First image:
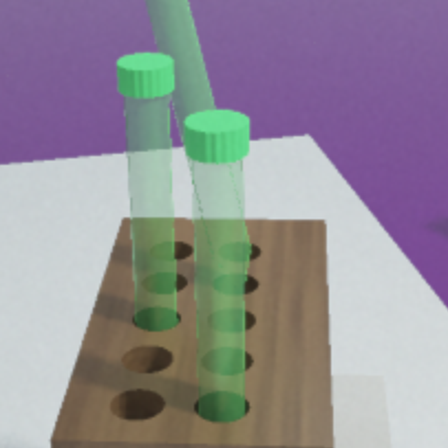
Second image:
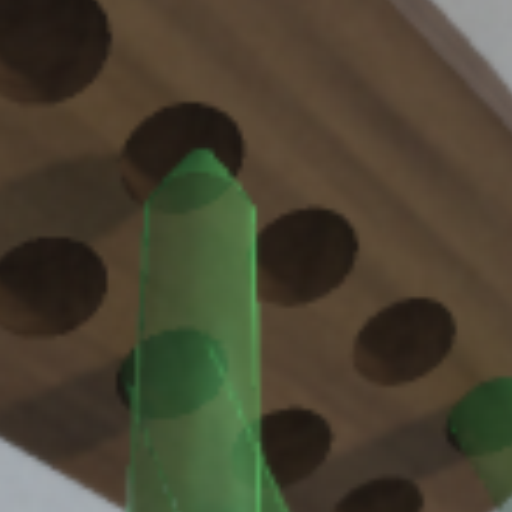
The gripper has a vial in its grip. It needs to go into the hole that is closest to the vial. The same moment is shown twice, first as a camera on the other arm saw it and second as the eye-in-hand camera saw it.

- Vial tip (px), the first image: (240, 284)
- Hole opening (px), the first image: (235, 284)
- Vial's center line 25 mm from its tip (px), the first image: (211, 172)
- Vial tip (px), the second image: (201, 159)
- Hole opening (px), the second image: (182, 159)
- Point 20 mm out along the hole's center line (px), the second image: (260, 315)
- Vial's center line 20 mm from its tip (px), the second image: (197, 331)
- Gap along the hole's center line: 0.4 mm
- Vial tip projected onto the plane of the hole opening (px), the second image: (199, 157)
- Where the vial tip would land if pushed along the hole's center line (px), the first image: (240, 286)
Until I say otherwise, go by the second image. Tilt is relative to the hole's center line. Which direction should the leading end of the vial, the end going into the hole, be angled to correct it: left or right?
left
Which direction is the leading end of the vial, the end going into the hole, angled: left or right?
right
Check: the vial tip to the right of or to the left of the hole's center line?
Right
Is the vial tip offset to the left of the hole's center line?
No
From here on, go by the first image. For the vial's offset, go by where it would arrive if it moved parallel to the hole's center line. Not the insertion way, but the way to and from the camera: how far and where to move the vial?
1.0 mm farther from the camera
